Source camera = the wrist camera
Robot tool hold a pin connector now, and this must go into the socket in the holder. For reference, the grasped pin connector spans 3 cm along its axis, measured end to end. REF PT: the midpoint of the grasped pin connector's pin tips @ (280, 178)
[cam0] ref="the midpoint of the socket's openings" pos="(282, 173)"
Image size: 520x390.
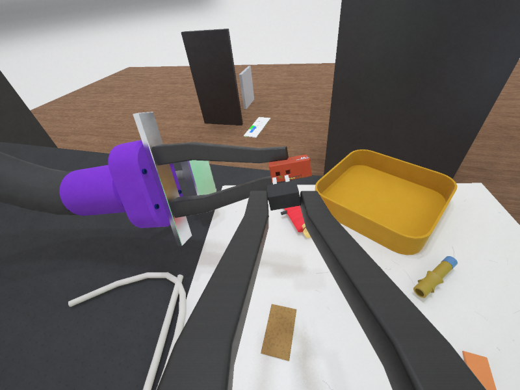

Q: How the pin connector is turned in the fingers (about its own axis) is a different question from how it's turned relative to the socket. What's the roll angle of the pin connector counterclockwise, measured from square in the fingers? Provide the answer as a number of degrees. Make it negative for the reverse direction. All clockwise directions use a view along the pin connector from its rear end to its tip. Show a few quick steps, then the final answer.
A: Across its tip, its midline runs from (272, 179) to (288, 176)
Square in the fingers, that would run from (272, 178) to (288, 178)
So it's rolled about 12° counterclockwise
Final answer: 12
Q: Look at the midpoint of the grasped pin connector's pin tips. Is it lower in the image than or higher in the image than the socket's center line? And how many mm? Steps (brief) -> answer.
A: Tip at (280, 178), socket at (282, 173)
Gap along the axis ≈ 30.3 mm
Pushed straight in, it lands at (278, 167)
Its miss has a component of 5.6 px toward the top of the picture
Scale that way ≈ 1.27 px/mm
Offset = 5.6 / 1.27 = 4.4 mm
Final answer: higher, 4.4 mm
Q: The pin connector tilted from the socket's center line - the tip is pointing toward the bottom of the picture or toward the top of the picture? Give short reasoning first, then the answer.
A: Tip at (280, 178)
20 mm back along its center line: (283, 192)
If it were straight, that would be at (282, 187)
The difference has a component of 5.7 px toward the bottom of the picture
At about 1.65 px/mm, that's 5.7 / 1.65 = 3.5 mm
Its rear end leans asin(3.5 / 20) = 10° that way, so its tip points toward the top of the picture
Final answer: up
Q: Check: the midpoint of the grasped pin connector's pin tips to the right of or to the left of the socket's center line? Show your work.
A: Tip at (280, 178), socket at (282, 173)
Gap along the axis ≈ 30.3 mm
Pushed straight in, it lands at (278, 167)
Its miss has a component of 4.4 px left
Scale that way ≈ 1.3 px/mm
Offset = 4.4 / 1.3 = 3.4 mm
Final answer: left
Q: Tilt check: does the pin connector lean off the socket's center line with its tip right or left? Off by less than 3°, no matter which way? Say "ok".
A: ok
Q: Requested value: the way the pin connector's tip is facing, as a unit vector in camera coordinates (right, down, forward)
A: [0.00, -0.49, 0.87]
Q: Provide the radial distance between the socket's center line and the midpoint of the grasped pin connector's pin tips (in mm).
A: 5.6 mm
